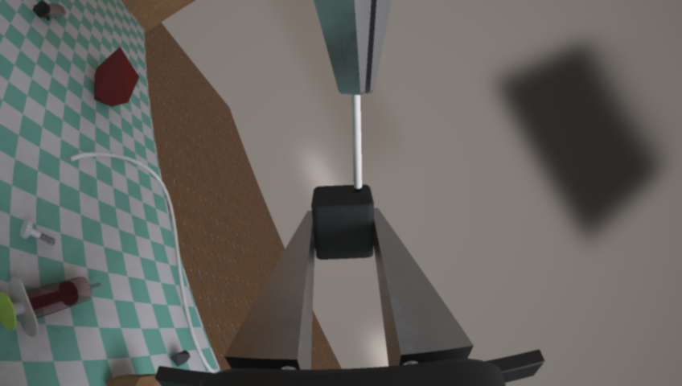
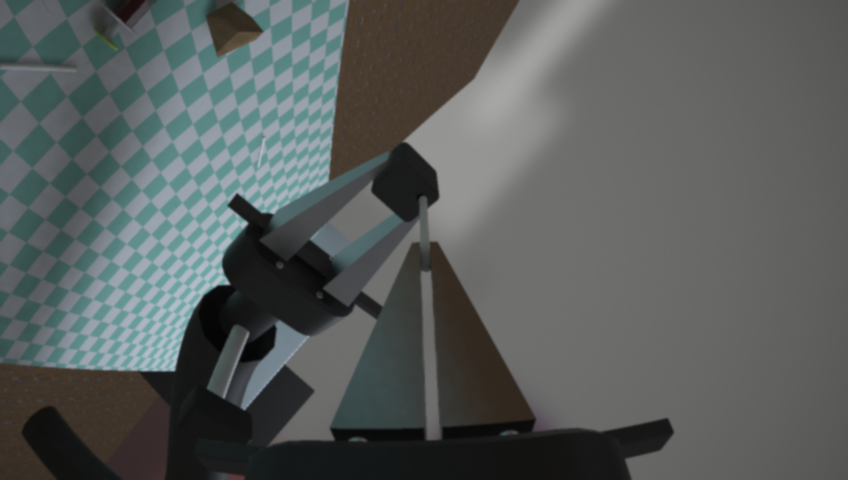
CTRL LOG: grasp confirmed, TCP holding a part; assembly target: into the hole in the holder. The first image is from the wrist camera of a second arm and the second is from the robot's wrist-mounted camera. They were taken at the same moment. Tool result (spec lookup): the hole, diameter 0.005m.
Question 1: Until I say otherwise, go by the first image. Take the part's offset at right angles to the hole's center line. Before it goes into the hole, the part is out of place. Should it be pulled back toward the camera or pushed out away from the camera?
Pulled back
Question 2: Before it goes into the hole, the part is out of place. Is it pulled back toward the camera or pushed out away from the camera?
Pushed out
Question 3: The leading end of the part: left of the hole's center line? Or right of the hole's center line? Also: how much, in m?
Right, 0.001 m
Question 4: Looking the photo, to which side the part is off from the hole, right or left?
Right
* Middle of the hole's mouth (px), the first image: (356, 190)
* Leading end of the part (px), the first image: (357, 187)
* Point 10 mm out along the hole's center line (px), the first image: (355, 172)
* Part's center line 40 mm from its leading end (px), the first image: (356, 111)
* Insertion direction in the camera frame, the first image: [0.03, 0.90, 0.43]
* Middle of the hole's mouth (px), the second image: (420, 197)
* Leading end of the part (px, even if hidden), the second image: (423, 198)
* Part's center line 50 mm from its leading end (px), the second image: (425, 253)
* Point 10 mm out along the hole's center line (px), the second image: (421, 206)
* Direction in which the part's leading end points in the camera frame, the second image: [-0.04, -0.56, 0.82]
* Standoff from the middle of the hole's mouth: 0.001 m
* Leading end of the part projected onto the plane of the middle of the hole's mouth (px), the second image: (423, 197)
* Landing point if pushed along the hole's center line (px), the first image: (357, 189)
